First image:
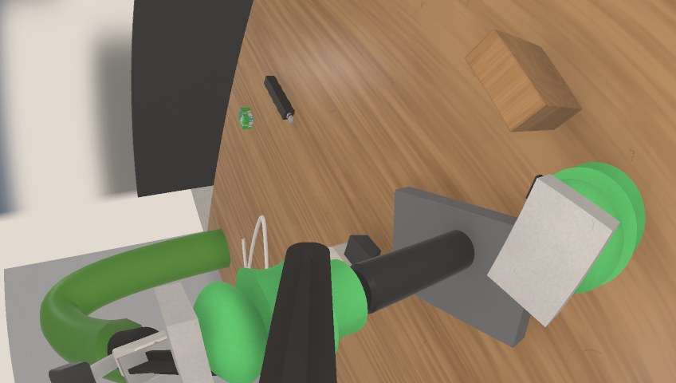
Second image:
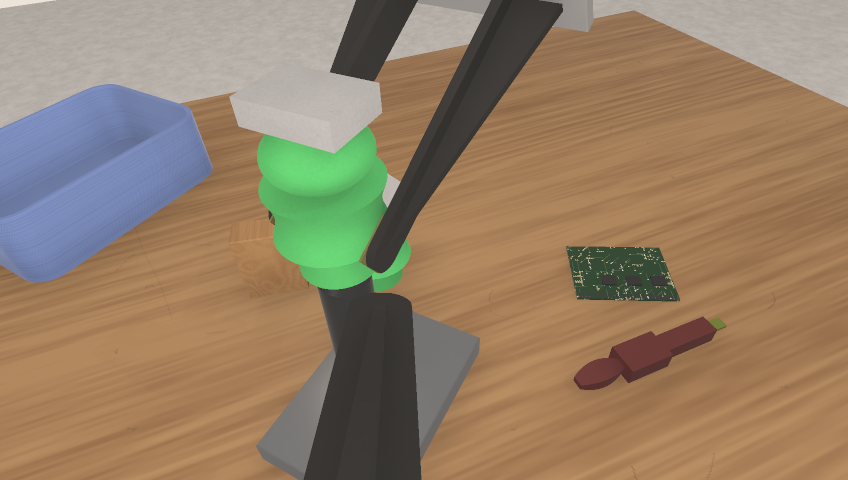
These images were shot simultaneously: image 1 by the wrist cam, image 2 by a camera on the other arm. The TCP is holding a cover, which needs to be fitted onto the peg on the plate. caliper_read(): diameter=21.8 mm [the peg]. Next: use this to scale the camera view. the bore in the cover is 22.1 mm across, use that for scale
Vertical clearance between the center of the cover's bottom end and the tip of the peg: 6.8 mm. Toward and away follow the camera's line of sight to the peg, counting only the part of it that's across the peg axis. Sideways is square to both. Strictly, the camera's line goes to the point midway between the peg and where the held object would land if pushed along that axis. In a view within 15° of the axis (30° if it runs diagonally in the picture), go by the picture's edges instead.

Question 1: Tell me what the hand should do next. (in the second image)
It's lined up and straight, so guide it straight on.
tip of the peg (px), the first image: (357, 290)
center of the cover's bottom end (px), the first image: (344, 295)
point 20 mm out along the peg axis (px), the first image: (316, 305)
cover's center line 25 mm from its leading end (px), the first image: (288, 315)
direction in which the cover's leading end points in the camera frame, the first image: [0.82, -0.15, 0.55]
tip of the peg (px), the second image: (343, 272)
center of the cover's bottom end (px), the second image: (340, 260)
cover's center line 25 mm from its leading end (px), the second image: (329, 208)
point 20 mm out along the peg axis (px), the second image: (335, 234)
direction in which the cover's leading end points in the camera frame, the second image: [0.04, 0.74, 0.67]
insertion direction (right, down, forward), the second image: [0.04, 0.74, 0.67]
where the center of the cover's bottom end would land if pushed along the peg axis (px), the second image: (343, 272)
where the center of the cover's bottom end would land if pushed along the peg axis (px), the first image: (357, 290)
